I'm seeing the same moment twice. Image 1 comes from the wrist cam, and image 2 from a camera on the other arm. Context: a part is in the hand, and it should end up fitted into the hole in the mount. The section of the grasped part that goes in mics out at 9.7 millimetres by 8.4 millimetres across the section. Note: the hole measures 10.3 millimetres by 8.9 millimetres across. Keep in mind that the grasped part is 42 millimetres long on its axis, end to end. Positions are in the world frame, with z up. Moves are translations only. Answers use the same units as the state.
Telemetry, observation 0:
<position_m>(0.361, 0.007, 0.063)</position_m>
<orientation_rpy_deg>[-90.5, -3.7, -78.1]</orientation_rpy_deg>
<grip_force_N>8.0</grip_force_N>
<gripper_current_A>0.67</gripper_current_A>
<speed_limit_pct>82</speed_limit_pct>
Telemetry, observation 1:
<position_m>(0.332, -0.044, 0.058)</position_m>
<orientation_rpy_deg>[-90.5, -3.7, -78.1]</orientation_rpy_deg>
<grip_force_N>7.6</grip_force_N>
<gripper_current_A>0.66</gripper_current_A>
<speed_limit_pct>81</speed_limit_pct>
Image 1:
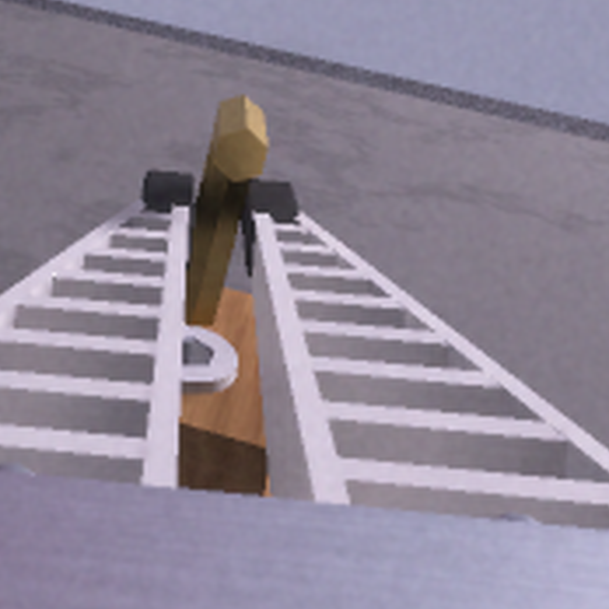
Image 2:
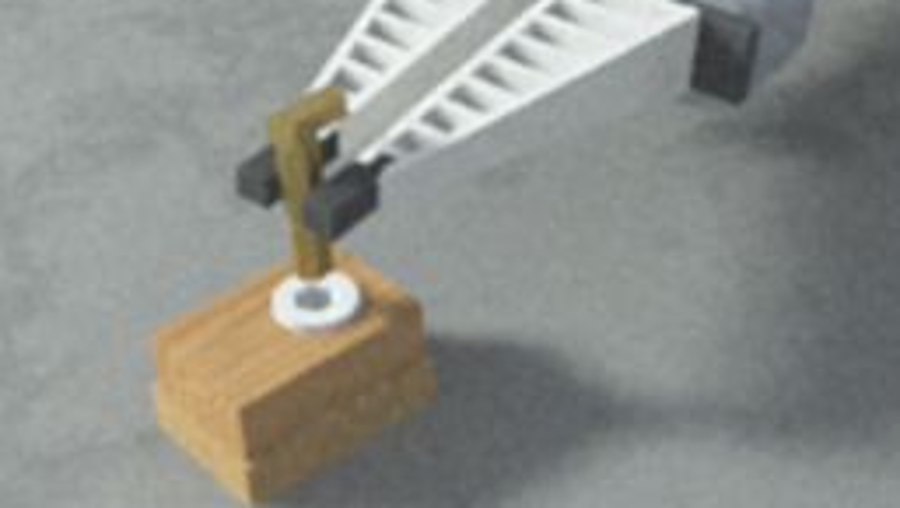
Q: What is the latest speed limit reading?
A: 81%
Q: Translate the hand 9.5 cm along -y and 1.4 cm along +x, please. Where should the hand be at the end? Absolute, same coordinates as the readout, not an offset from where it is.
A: (0.346, -0.139, 0.058)
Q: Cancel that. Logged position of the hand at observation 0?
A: (0.361, 0.007, 0.063)
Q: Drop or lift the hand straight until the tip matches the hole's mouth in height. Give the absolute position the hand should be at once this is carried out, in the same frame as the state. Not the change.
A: (0.332, -0.044, 0.051)
